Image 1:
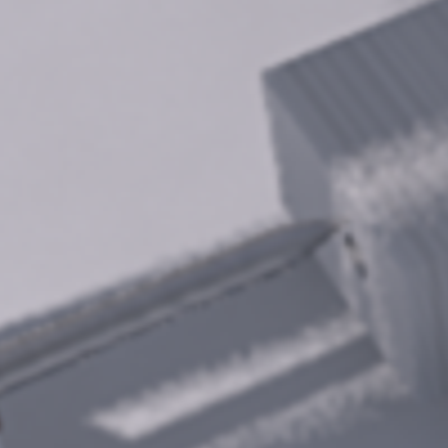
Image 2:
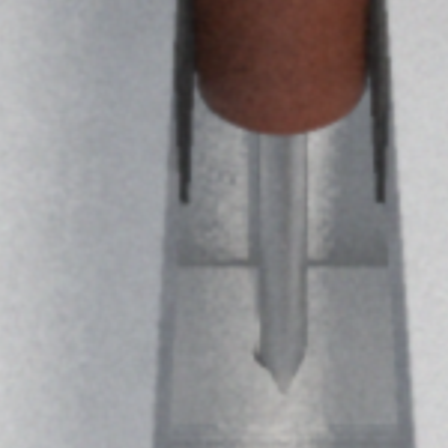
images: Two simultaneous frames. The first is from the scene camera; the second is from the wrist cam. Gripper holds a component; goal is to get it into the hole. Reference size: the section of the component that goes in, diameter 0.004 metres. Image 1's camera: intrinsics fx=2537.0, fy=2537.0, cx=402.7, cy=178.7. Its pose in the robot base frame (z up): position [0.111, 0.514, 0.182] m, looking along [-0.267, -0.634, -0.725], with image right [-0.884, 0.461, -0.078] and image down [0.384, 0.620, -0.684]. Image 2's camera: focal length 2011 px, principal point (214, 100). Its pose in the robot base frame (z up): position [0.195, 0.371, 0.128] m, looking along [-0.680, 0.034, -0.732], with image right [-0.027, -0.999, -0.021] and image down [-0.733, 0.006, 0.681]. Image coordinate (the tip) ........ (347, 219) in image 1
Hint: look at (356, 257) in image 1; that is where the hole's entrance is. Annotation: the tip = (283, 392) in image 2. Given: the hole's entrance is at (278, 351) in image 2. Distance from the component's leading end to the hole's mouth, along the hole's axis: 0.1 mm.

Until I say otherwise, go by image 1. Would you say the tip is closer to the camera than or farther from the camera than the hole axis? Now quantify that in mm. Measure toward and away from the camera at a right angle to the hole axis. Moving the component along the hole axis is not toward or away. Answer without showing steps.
Closer, 3.4 mm

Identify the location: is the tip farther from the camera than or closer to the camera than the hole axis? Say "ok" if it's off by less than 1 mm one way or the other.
Closer

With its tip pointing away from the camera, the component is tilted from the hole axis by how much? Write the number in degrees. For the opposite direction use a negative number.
0.0
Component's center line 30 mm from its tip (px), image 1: (35, 354)
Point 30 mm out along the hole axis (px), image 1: (49, 392)
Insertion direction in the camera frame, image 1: [0.88, -0.38, 0.27]
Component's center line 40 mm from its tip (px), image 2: (281, 48)
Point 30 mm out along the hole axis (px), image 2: (276, 105)
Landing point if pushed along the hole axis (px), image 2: (283, 393)
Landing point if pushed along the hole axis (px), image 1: (349, 218)

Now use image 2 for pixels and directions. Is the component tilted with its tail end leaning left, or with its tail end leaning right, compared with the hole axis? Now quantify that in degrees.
0.0°
